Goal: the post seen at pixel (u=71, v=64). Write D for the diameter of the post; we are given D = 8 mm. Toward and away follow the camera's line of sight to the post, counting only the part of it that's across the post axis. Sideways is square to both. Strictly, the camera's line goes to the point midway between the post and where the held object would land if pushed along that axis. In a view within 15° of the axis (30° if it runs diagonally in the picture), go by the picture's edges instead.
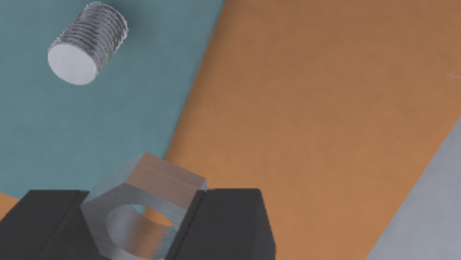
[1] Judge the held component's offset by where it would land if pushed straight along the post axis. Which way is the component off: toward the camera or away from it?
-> Toward the camera, 19.8 mm.
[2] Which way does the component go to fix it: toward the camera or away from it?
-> Away from the camera, 19.8 mm.
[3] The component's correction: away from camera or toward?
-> Away from the camera.
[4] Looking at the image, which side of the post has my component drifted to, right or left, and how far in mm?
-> Right, 19.2 mm
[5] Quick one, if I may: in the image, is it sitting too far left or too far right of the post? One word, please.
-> right
